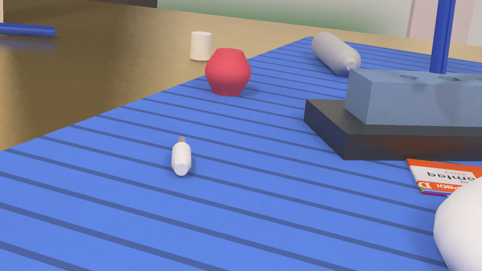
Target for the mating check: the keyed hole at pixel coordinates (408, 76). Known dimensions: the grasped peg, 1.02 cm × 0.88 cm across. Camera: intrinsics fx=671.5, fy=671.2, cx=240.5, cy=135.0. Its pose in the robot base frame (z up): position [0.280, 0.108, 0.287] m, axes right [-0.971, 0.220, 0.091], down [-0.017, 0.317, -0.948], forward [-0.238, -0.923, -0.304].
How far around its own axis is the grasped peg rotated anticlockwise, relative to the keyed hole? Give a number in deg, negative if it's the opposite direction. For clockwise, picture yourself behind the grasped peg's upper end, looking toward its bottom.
6
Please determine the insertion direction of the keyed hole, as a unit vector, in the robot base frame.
[0.00, 0.00, -1.00]
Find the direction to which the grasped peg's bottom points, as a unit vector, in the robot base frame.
[0.00, 0.09, -1.00]
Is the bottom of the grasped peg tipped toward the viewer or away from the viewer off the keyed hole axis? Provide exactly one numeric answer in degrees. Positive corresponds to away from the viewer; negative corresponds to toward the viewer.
-4
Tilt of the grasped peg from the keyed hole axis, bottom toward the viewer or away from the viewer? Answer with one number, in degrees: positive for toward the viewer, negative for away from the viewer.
4
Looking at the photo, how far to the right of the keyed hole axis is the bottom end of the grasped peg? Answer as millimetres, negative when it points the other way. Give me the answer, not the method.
14.8
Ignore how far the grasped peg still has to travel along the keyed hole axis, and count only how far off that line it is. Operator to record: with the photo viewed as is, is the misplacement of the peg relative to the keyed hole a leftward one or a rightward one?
Rightward
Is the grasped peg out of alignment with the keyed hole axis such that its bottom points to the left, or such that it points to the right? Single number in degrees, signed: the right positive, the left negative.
3
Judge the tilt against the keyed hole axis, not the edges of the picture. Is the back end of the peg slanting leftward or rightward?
It slants leftward.
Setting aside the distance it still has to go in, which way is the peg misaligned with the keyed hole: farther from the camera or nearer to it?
Nearer
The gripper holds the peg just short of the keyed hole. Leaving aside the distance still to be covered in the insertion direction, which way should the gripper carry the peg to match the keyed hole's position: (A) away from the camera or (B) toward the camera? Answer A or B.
A
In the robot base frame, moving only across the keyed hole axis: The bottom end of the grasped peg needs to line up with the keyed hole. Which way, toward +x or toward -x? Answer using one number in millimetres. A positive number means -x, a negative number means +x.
-2.2
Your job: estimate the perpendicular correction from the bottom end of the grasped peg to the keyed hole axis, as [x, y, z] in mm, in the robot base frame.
[2.2, -26.4, 0.0]
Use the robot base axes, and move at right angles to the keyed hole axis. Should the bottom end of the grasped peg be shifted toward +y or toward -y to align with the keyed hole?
-y
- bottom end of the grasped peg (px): (437, 72)
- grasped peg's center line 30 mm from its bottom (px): (444, 16)
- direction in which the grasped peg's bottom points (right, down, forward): [-0.07, 0.97, 0.22]
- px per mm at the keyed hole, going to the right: 1.8
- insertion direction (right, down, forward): [-0.09, 0.95, 0.30]
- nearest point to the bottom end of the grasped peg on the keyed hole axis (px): (411, 61)
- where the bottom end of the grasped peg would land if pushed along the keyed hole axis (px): (434, 88)
